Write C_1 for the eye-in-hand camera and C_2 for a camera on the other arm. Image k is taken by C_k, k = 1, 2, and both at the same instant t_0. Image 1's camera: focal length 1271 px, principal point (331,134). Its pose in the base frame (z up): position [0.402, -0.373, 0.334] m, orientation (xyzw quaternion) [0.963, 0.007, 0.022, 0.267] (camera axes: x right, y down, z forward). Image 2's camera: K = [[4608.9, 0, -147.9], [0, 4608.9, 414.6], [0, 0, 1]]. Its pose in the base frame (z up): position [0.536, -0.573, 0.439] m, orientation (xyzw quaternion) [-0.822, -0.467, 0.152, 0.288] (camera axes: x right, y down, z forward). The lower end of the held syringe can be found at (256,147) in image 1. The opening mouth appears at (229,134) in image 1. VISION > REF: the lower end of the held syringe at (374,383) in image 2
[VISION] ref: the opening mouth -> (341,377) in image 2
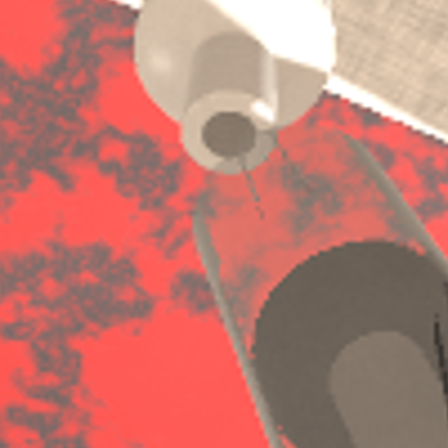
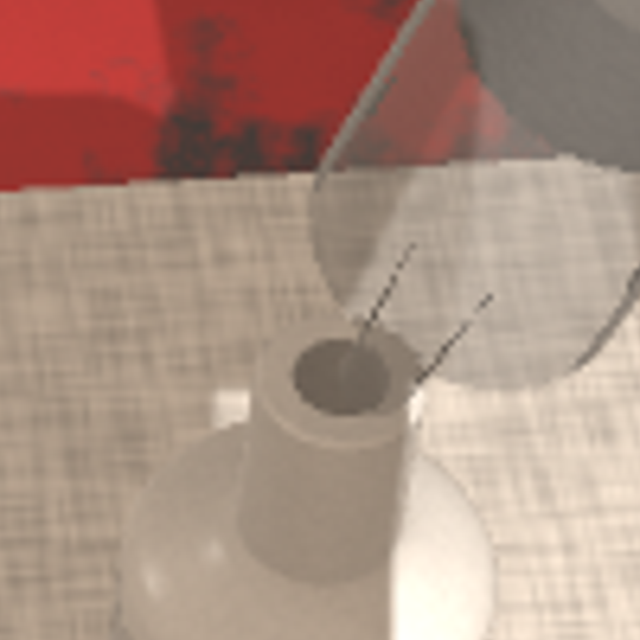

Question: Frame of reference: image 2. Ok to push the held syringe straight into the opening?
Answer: No. Tilt the held syringe's tail end 14 degrees left and 5 degrees away from the camera, pivoting on its tip. Shift the held syringe 2 mm left and 2 mm away from the camera. Then slide it straight in.
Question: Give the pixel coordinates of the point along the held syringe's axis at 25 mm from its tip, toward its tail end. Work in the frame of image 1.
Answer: (313,253)
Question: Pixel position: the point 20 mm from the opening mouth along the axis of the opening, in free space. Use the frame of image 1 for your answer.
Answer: (223,237)
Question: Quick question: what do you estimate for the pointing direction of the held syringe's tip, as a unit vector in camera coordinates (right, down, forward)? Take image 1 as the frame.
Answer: [-0.27, -0.40, 0.88]
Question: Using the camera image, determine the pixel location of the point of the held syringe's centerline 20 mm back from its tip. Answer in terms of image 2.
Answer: (487,217)
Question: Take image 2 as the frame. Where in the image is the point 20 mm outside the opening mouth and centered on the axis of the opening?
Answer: (375,171)
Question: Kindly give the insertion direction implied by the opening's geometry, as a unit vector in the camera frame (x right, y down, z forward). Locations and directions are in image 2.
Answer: [-0.02, 0.62, 0.79]
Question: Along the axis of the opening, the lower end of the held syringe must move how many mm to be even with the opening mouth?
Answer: 3 mm
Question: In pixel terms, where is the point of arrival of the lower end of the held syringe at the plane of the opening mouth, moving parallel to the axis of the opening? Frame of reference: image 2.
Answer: (369,411)
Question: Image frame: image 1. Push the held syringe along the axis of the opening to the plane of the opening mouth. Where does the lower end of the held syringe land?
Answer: (256,134)
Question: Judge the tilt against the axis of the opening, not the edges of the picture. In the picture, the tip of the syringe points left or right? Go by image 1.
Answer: left
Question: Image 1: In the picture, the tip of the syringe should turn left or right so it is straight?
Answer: right
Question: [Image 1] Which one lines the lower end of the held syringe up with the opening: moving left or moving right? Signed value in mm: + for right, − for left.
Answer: -3
